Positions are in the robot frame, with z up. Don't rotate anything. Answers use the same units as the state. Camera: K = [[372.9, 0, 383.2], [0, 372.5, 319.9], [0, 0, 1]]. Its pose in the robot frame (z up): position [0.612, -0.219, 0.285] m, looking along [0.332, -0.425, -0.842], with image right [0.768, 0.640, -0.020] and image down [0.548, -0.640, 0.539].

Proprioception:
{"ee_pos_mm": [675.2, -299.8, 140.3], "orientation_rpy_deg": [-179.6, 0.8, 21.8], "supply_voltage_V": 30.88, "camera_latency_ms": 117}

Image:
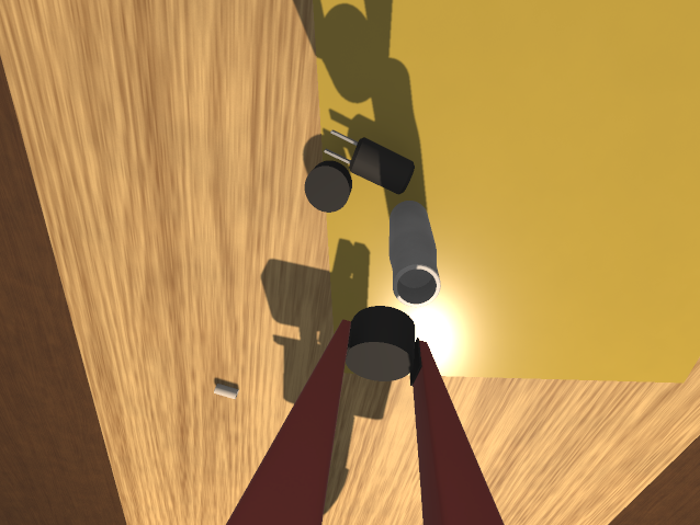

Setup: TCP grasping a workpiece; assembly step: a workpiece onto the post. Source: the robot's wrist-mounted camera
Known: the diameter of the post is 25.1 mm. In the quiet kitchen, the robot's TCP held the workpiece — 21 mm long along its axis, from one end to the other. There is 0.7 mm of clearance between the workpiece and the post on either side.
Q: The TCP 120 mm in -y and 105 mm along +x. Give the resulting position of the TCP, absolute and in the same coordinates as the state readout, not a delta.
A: [780.2, -419.8, 140.3]
